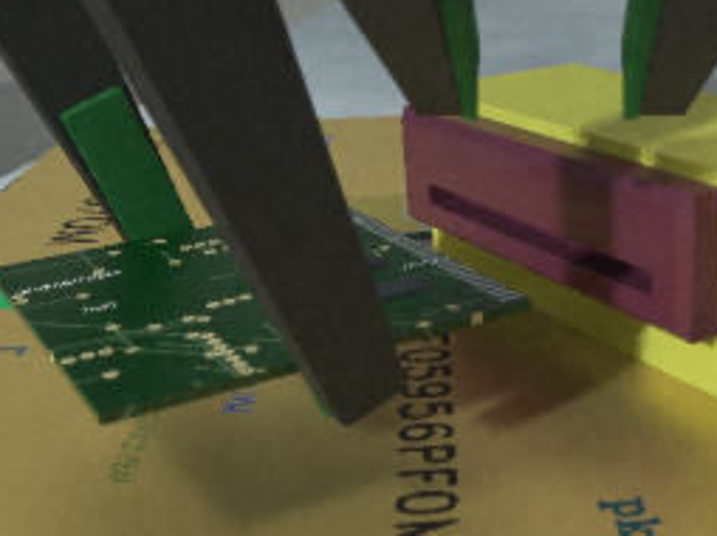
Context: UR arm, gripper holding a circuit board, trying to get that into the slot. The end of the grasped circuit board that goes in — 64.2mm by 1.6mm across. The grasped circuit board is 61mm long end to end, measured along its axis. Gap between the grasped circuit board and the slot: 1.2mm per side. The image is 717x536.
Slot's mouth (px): [526, 233]
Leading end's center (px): [423, 248]
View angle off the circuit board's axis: 64°
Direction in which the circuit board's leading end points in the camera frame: [0.82, -0.22, 0.52]
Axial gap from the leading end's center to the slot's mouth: 20.3 mm
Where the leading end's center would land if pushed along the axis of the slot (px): [524, 223]

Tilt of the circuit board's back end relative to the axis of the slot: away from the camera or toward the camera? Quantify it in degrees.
Away, 1°

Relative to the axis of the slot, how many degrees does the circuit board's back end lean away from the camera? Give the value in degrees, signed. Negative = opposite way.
1

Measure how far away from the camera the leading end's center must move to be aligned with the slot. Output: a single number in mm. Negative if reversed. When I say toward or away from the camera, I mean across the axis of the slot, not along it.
0.4

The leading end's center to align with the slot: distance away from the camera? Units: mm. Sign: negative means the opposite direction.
0.4

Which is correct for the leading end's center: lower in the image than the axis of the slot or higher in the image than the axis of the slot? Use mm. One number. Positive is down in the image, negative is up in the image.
-1.8

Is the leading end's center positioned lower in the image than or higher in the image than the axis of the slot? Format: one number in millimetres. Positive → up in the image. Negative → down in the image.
1.8
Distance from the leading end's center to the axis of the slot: 1.8 mm
